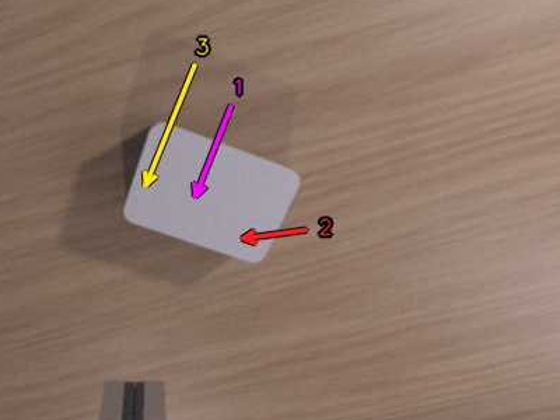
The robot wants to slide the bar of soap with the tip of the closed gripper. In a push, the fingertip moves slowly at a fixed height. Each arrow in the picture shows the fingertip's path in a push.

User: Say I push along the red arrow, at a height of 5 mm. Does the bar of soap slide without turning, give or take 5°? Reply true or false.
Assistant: false
